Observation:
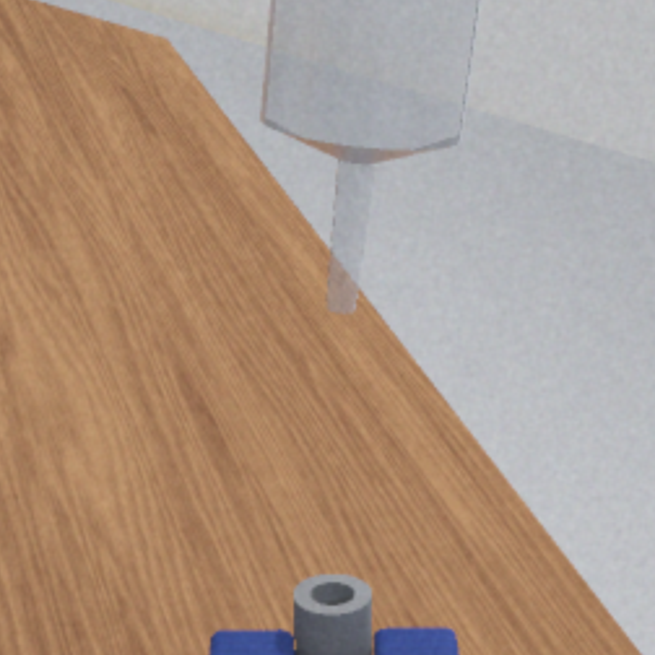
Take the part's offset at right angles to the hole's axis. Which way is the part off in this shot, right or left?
It's off to the right.

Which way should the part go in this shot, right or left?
It should go left.

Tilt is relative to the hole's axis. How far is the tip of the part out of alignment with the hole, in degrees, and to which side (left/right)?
7 degrees, left

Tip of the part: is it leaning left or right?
Left.

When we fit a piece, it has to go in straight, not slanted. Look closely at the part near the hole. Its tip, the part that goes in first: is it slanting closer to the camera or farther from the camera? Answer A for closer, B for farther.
A
